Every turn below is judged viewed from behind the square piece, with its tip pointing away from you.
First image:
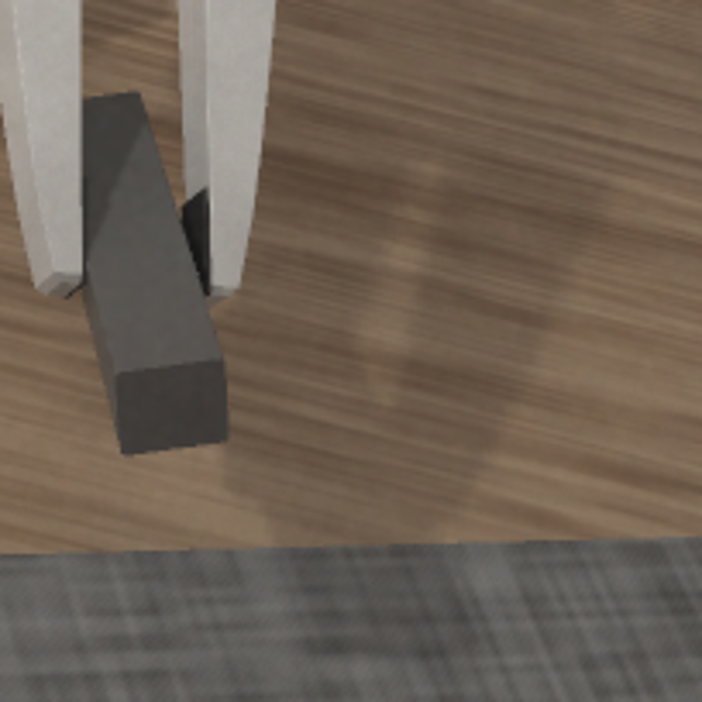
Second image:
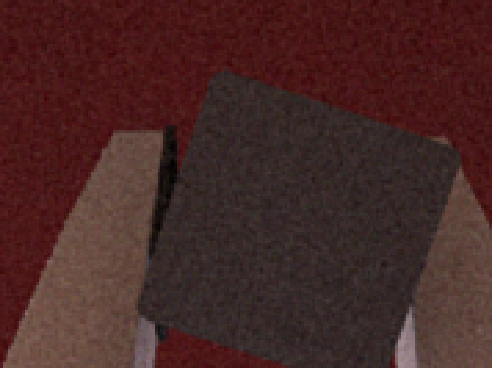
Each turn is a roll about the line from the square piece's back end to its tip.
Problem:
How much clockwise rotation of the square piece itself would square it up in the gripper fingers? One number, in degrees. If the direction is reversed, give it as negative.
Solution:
-17.3
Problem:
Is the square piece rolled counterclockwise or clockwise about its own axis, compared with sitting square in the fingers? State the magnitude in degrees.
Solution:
Clockwise, 17.3°
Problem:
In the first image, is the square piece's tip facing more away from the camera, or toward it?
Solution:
Toward
